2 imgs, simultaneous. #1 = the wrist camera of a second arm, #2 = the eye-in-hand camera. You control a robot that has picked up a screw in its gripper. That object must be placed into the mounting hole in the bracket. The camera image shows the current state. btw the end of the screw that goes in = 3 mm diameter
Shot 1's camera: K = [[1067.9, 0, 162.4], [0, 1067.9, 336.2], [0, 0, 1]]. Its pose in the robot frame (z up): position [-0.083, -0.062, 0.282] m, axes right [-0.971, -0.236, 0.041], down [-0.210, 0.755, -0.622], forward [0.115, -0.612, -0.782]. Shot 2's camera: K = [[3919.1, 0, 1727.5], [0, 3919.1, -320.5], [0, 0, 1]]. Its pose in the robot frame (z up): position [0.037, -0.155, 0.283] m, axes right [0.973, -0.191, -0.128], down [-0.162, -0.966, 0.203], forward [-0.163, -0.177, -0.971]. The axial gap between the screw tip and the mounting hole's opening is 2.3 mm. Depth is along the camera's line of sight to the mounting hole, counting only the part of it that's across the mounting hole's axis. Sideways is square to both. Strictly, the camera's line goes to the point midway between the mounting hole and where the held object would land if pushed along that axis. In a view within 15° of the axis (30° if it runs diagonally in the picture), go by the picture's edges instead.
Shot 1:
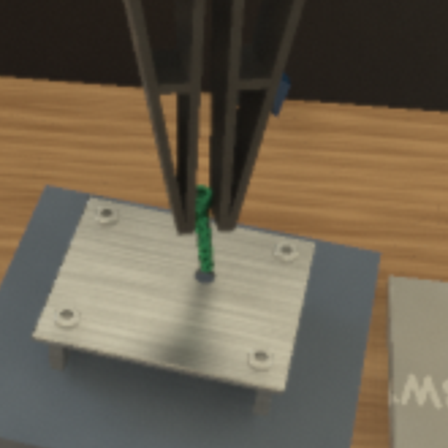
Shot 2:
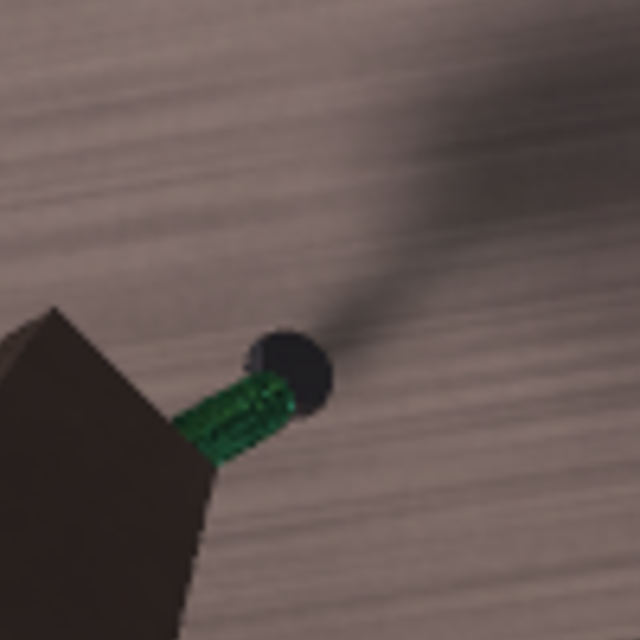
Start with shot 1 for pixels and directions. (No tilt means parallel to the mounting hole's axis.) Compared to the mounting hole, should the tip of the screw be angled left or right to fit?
Left.
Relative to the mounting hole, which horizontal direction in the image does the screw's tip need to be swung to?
Left
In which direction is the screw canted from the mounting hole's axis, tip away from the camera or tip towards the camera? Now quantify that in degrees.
Away, 7°
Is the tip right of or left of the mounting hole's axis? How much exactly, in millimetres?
0 mm
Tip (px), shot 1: (206,266)
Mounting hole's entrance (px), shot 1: (204,275)
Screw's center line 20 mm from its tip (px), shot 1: (201,203)
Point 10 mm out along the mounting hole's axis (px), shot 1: (208,241)
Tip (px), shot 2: (265,402)
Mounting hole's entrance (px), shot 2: (289,374)
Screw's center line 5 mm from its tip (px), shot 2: (217,429)
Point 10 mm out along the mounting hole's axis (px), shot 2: (179,459)
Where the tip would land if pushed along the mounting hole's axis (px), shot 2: (288,384)
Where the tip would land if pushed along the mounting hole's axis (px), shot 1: (206,274)
